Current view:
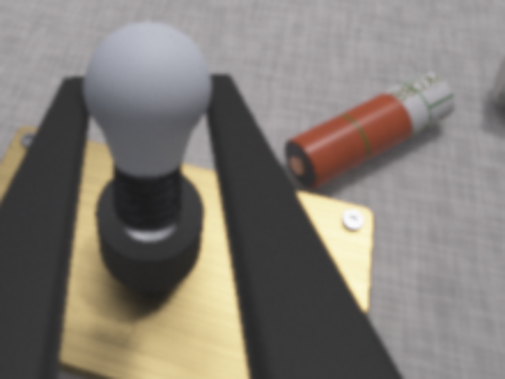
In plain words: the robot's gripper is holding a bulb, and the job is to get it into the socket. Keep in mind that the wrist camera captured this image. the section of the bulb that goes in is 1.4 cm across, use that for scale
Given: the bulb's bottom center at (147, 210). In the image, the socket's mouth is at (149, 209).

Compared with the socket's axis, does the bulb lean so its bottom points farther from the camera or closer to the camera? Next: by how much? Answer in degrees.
closer, 19 degrees
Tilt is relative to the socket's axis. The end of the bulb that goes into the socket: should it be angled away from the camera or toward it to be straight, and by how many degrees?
Away from the camera, 19°
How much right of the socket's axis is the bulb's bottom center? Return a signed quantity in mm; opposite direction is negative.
-0.5
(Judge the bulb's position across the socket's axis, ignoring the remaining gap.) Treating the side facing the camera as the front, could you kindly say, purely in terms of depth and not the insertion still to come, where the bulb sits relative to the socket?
In front of it
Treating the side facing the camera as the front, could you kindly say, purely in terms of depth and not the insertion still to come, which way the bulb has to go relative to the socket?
Toward the back
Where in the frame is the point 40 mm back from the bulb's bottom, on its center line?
(147, 29)
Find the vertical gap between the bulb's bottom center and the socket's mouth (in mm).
19.1 mm
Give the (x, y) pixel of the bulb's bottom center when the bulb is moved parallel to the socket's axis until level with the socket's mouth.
(148, 255)
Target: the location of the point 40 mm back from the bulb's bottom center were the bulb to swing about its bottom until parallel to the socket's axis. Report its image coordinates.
(144, 78)
